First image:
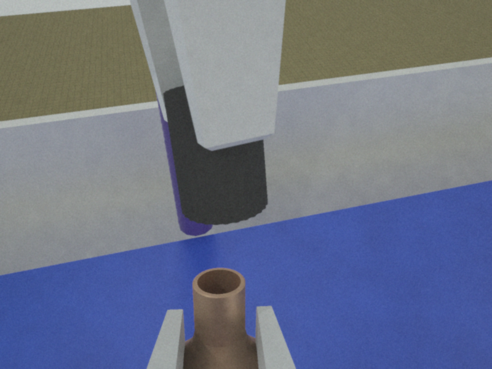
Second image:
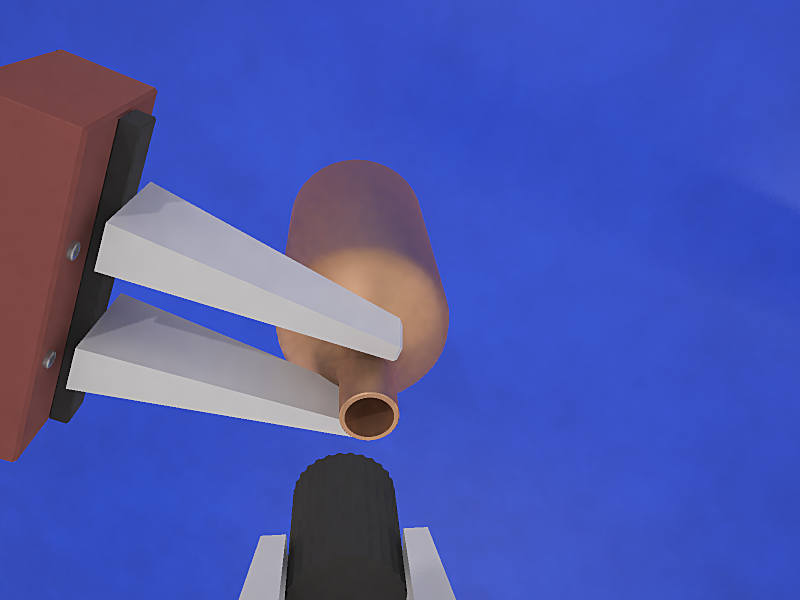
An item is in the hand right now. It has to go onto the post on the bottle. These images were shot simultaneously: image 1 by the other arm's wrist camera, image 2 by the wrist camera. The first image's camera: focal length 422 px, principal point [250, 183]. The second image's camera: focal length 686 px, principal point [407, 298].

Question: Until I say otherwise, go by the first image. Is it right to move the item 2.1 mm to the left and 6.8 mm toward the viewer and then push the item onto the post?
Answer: Not yet. That move goes the wrong way. Swing the item's rear end 5° to the right, pivoting on its leading end. Move the item 2.1 mm to the left and 6.8 mm away from the viewer. Then slide it straight on.
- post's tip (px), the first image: [219, 281]
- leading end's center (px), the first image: [224, 204]
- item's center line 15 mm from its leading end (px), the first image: [219, 153]
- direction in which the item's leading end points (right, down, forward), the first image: [0.08, 0.92, 0.38]
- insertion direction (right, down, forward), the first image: [-0.01, 0.94, 0.35]
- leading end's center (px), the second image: [344, 494]
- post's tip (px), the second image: [369, 417]
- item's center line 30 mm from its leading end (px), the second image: [346, 594]
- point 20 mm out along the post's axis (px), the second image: [372, 468]
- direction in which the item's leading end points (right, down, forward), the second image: [-0.10, -0.39, 0.91]
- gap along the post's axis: 29.2 mm
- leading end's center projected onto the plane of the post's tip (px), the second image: [343, 416]
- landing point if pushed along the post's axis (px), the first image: [226, 293]

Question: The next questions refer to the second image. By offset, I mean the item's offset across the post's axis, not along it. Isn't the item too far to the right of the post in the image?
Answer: No

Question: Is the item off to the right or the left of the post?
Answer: It's off to the left.
